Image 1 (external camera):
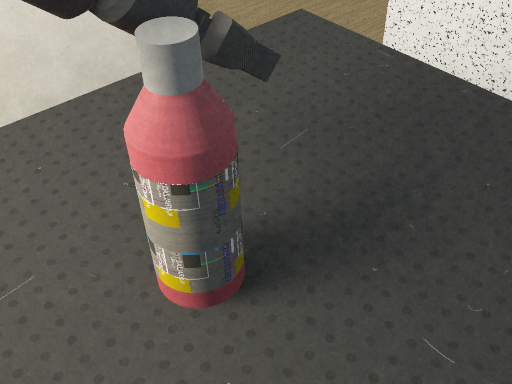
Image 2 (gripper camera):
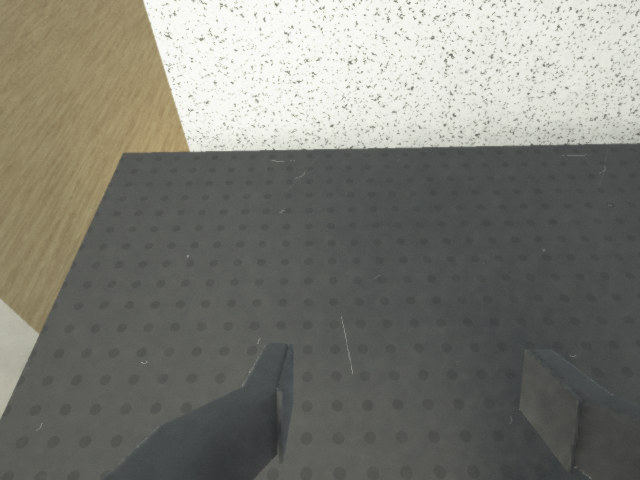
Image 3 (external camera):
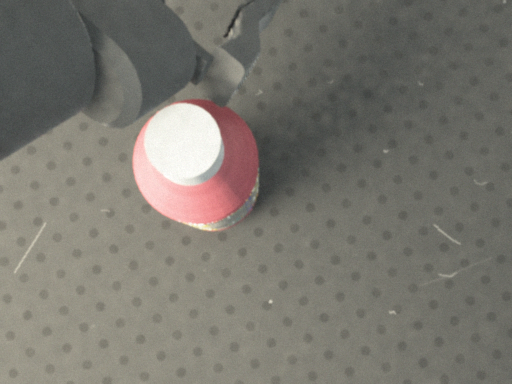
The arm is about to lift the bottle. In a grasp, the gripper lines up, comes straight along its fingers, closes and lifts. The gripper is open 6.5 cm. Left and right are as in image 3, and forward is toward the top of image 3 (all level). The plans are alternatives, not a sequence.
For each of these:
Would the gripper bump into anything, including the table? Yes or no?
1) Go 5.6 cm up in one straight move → No
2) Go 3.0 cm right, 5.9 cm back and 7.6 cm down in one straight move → Yes
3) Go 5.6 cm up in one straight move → No
